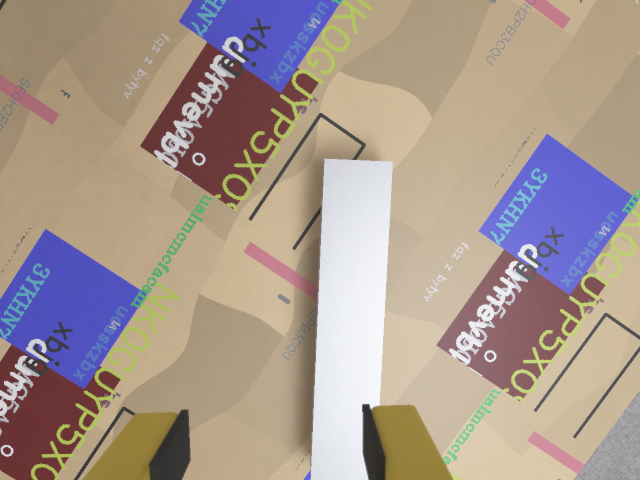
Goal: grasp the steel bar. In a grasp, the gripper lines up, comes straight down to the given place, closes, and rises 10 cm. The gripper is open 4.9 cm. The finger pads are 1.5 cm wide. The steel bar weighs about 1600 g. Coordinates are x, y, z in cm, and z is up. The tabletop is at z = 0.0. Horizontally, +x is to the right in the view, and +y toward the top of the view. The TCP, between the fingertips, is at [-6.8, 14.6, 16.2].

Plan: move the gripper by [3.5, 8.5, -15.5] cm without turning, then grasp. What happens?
It swings in the fingers, since they grip too far from its center of mass.

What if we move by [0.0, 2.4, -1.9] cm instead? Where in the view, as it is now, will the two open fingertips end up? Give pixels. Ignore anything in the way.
[203, 332] and [355, 328]

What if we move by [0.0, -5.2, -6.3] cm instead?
[229, 476] and [343, 472]

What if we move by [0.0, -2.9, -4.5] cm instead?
[221, 448] and [347, 444]

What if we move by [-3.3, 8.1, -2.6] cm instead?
[101, 153] and [253, 150]

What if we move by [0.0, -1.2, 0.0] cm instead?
[191, 474] and [361, 468]
